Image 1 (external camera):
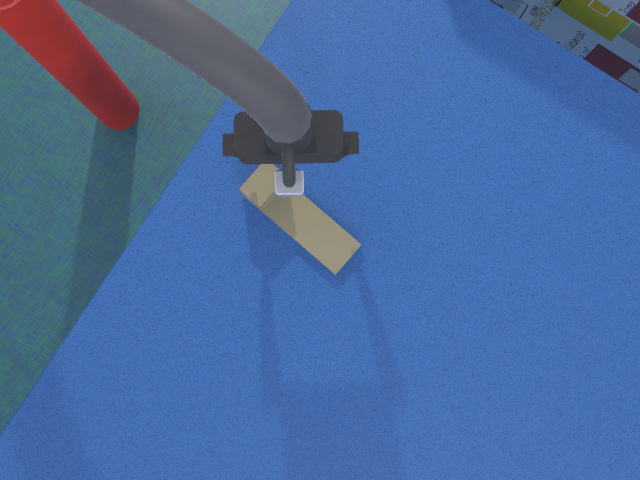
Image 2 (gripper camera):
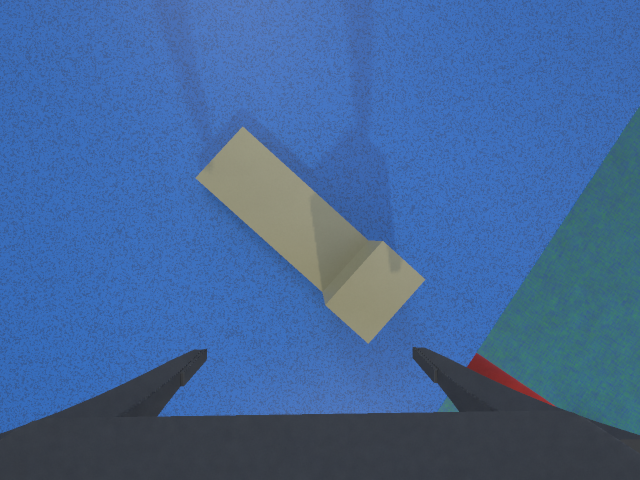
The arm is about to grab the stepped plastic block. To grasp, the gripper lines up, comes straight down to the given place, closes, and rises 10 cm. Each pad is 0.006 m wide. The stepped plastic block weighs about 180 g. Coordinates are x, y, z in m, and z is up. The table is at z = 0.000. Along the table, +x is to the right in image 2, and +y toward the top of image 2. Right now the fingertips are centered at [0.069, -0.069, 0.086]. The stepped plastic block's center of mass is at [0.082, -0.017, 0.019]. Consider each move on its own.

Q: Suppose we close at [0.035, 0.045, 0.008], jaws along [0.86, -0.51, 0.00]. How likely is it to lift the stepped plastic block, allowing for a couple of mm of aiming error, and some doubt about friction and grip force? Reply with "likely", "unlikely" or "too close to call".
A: unlikely

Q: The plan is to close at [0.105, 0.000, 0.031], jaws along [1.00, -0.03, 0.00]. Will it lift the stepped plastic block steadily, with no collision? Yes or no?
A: No

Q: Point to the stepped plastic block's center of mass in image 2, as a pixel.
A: [327, 250]

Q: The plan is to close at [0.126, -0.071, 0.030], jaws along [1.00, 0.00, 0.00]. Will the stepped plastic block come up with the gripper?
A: No

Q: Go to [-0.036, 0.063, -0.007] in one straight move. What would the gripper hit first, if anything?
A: The stepped plastic block

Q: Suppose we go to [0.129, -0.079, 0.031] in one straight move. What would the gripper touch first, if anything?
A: Nothing

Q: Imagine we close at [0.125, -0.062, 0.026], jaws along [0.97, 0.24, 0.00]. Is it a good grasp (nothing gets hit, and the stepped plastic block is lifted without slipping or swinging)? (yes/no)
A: no

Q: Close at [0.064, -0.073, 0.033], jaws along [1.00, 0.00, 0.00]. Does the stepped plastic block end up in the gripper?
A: No.

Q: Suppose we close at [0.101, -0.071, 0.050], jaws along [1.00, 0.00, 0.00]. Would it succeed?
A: No.

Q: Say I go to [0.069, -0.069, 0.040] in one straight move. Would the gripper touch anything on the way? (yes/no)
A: no

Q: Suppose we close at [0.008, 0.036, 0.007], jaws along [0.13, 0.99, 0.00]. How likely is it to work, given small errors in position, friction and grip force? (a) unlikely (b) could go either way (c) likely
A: b

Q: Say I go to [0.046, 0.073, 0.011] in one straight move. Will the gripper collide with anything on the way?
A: Yes.
